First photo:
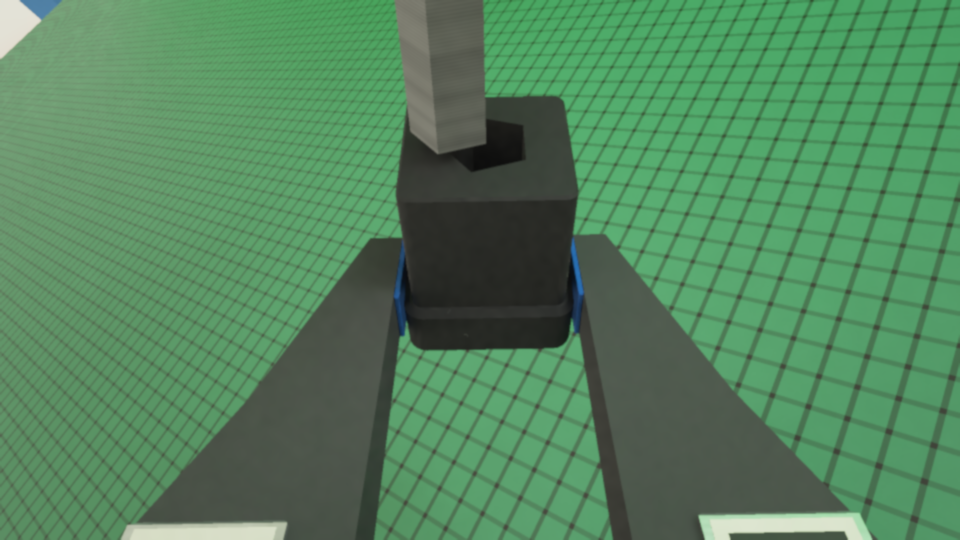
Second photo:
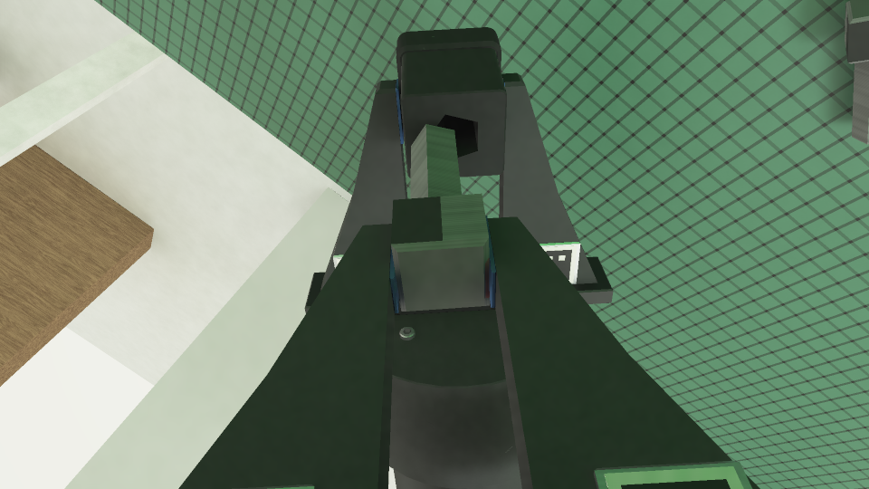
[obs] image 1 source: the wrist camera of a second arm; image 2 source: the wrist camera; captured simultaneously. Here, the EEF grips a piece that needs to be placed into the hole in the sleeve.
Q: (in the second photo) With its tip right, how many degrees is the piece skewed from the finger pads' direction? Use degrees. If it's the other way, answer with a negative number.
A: 0
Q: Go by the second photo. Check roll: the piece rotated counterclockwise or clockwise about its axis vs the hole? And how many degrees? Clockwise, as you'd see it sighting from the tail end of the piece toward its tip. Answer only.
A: counterclockwise, 1 deg
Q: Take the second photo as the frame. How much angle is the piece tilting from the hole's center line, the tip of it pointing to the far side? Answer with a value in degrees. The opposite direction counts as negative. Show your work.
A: Tip at (435, 144)
30 mm back along its center line: (439, 222)
If it were straight, that would be at (440, 227)
The difference has a component of 4.6 px to the near side
At about 3.88 px/mm, that's 4.6 / 3.88 = 1.2 mm
Its tail end leans asin(1.2 / 30) = 2° that way, so its tip points to the far side
Answer: 2
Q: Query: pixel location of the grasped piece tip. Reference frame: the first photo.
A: (451, 130)
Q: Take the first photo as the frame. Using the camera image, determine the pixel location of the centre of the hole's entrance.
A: (486, 142)
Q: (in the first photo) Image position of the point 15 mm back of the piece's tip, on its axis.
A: (445, 27)
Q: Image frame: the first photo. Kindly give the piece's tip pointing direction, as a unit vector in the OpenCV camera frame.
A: [0.01, 0.69, 0.72]
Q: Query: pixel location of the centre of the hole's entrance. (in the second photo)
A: (455, 138)
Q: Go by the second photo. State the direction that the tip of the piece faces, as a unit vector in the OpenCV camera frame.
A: [-0.04, -0.64, 0.77]
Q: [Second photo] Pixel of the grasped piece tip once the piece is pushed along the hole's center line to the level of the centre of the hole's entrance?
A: (435, 139)
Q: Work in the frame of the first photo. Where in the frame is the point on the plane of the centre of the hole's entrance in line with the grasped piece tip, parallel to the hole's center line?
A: (452, 143)
